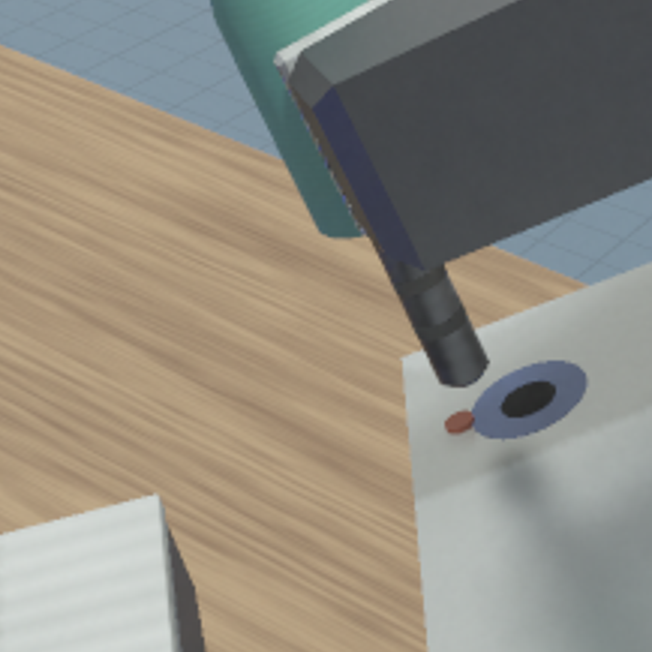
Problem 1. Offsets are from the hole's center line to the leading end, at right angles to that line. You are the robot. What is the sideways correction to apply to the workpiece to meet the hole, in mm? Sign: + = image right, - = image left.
+2.9 mm
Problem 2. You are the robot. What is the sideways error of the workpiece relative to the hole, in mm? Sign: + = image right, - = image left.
-2.9 mm
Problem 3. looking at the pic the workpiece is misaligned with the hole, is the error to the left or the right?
to the left
